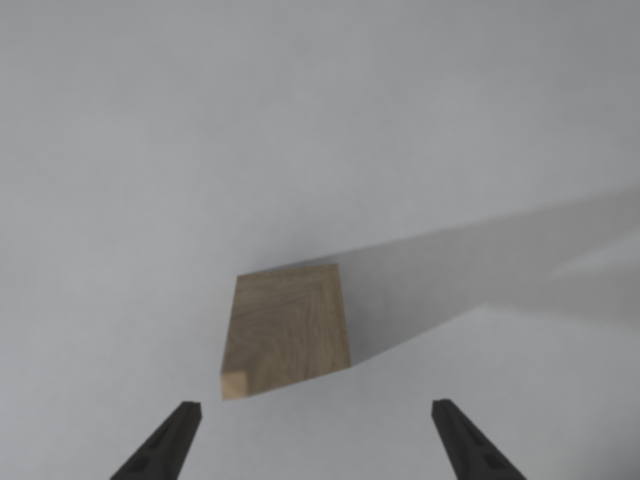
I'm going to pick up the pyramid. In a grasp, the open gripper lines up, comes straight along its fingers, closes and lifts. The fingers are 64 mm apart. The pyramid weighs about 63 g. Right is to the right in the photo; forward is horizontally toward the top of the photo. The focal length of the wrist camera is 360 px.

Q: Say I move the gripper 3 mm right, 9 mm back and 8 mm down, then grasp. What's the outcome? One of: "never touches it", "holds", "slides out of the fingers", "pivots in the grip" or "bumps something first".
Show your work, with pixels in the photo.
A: Open fingertips: (217, 433) and (433, 431)
Their height above the table: 59 mm
Way in: clear.
Between the pads: nothing. They close 14 mm to the side of it.
Answer: never touches it
